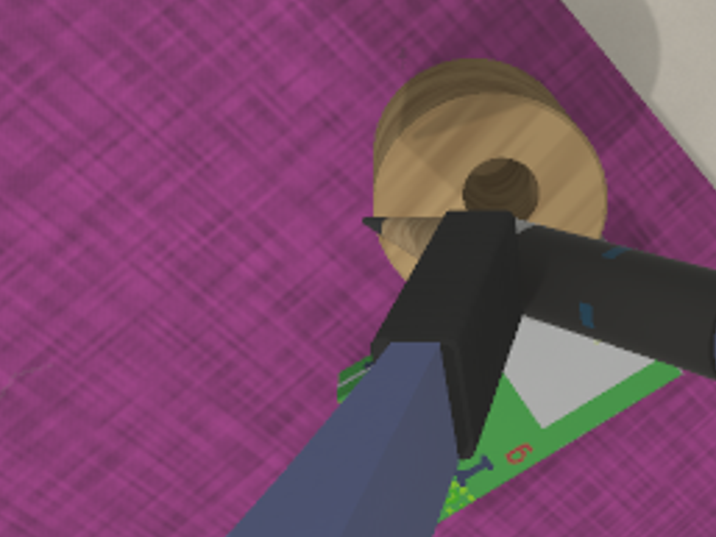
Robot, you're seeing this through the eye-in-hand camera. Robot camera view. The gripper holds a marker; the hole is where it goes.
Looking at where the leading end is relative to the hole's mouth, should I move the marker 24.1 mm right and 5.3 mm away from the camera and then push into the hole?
Not yet. Swing the marker's rear end 34 deg left, pivoting on its leading end. Then make that move, and slide it straight in.

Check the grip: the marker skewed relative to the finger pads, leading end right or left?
left

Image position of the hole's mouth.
(501, 194)

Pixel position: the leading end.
(365, 220)

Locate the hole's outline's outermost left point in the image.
(463, 200)

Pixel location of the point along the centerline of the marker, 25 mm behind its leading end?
(459, 248)

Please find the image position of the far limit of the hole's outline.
(507, 229)

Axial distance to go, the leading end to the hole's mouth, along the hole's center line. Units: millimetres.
18.6 mm

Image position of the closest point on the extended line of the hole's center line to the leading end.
(513, 223)

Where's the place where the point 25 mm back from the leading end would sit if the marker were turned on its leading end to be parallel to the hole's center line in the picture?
(364, 272)

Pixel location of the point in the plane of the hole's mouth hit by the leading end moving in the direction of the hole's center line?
(366, 189)

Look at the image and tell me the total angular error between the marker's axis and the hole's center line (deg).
34
